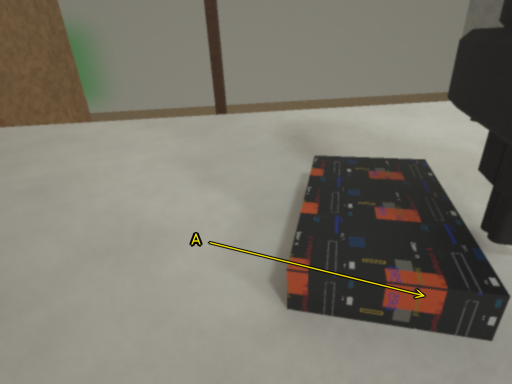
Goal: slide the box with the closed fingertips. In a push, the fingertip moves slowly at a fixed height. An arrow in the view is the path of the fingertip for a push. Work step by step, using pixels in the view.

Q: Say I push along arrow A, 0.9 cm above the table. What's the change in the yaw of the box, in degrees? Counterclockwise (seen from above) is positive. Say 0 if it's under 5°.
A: Center of mass: (372, 216)
Path: (209, 242) to (423, 295)
Looking along the push, its line passes 5.4 cm right of the center of mass.
Pushing on the right turns it counterclockwise.
Answer: 39
